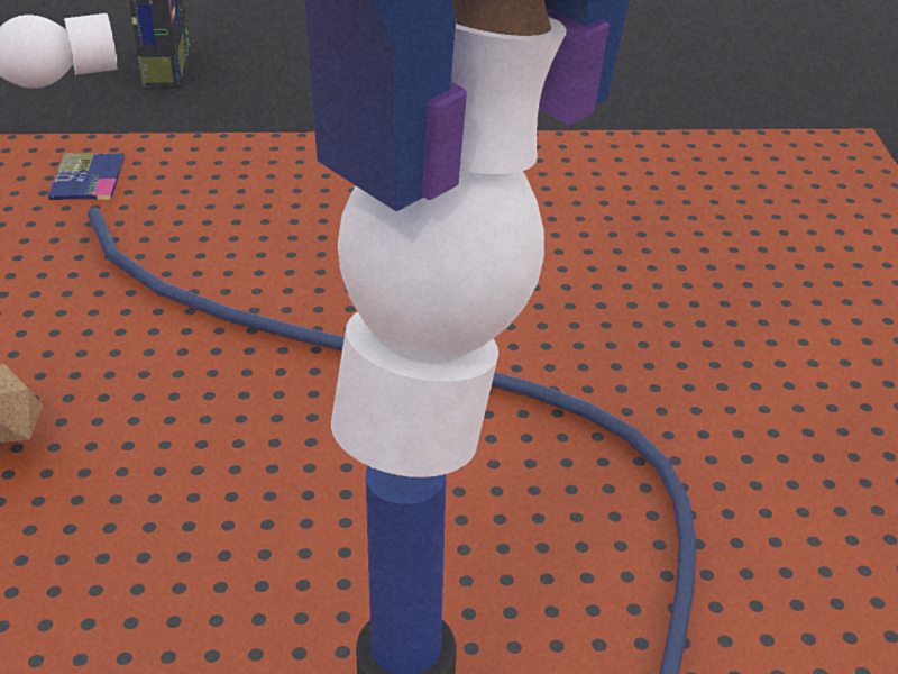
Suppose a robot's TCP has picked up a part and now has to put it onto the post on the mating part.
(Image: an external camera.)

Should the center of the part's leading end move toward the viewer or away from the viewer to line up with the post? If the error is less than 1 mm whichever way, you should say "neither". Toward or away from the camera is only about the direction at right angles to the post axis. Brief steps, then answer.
Bottom at [404, 433], post at [405, 474]
Gap along the axis ≈ 13.0 mm
Pushed straight on, it lands at [404, 487]
Its miss has a component of 13.8 px toward the viewer
Scale that way ≈ 4.15 px/mm
Offset = 13.8 / 4.15 = 3.3 mm
So: away

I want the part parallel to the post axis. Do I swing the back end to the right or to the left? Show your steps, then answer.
Bottom at [404, 433]
50 mm back along its center line: [459, 152]
If it were straight, that would be at [403, 174]
The difference has a component of 57.4 px to the right
At about 6.99 px/mm, that's 57.4 / 6.99 = 8.2 mm
Its back end leans asin(8.2 / 50) = 9° that way, so its bottom points to the left
So: left

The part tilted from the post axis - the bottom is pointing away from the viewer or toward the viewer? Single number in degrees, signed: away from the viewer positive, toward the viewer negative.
-10
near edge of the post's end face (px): [405, 504]
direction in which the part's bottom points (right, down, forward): [-0.18, 0.86, 0.48]
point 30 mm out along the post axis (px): [405, 341]
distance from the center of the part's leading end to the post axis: 3.3 mm
